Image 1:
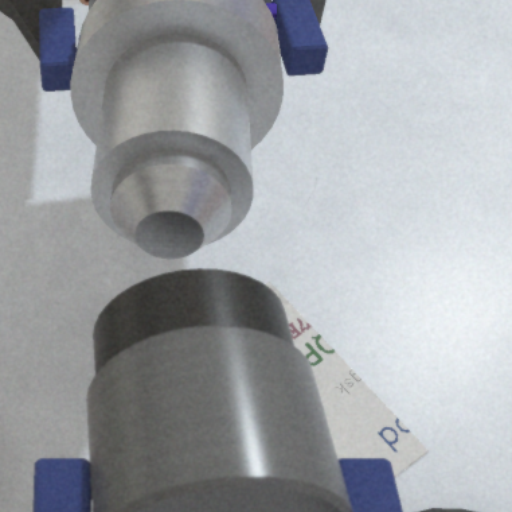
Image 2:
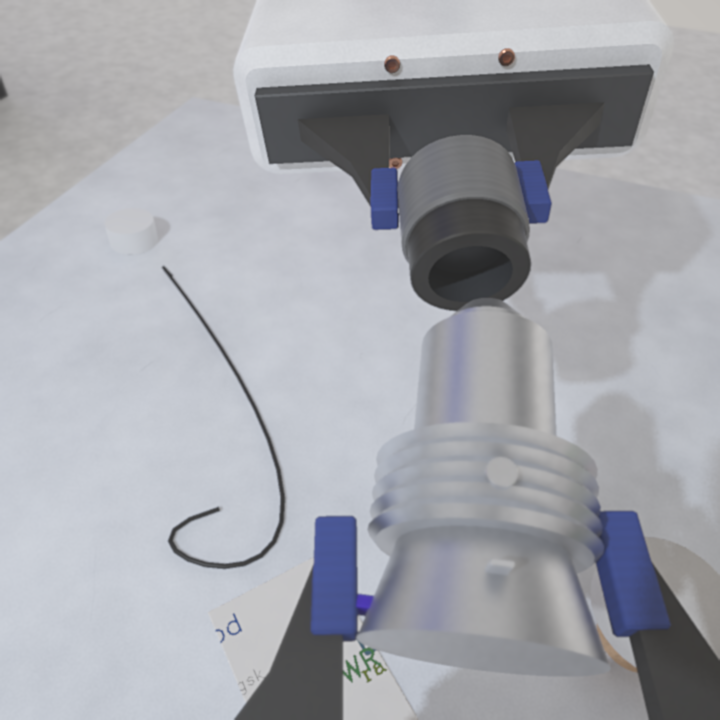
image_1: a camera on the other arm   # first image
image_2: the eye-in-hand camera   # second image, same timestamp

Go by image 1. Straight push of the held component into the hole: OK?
Not yet. Swing the held component's tail end 8 degrees left and 2 degrees closer to the camera, pivoting on its tip. Shift the held component 0.6 mm right and 4.9 mm farther from the camera. Then slide it straight in.
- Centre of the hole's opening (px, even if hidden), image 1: [188, 330]
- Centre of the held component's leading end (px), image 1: [169, 235]
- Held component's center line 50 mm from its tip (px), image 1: [176, 58]
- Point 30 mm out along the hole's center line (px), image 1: [165, 193]
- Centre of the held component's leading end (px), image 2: [486, 313]
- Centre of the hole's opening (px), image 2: [470, 275]
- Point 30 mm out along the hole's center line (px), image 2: [486, 381]
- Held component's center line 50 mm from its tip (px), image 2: [481, 538]
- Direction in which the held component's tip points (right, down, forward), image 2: [0.13, -0.84, 0.53]
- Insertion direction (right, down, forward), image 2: [-0.01, -0.83, 0.55]
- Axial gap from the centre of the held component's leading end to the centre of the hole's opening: 15.3 mm
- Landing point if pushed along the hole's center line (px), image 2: [478, 261]
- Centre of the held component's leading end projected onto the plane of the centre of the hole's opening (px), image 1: [181, 311]
